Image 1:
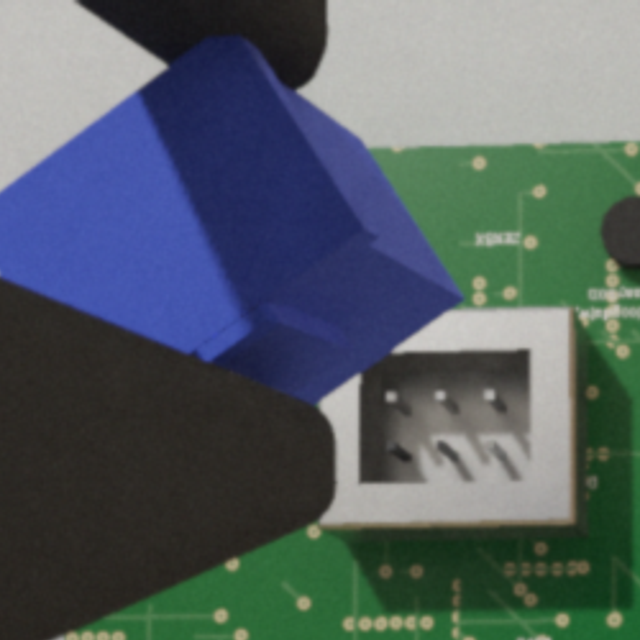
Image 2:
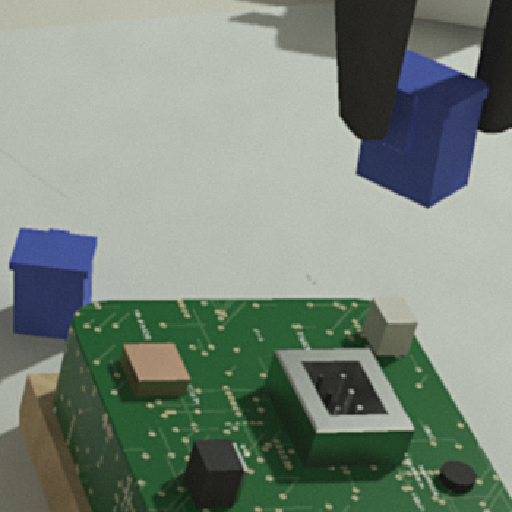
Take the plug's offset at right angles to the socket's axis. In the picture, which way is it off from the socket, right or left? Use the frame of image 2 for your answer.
left
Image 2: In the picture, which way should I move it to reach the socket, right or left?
right
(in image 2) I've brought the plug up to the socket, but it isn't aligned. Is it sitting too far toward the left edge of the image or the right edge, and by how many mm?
The left edge, 1 mm
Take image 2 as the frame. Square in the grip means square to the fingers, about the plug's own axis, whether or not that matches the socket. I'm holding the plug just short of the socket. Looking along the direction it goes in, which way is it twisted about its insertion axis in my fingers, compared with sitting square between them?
Counterclockwise
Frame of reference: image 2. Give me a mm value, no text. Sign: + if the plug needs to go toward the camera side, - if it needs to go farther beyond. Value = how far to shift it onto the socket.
-4
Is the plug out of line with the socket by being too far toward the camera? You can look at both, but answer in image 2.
Yes
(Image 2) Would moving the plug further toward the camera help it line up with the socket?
No
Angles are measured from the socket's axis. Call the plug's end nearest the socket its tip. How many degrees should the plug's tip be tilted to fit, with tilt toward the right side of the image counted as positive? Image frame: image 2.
-8°
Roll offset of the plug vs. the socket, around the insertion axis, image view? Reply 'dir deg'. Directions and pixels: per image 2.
ccw 32
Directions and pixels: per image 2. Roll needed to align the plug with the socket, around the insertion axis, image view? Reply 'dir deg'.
cw 32
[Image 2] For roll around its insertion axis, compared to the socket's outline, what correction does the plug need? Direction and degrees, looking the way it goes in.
Clockwise 32°
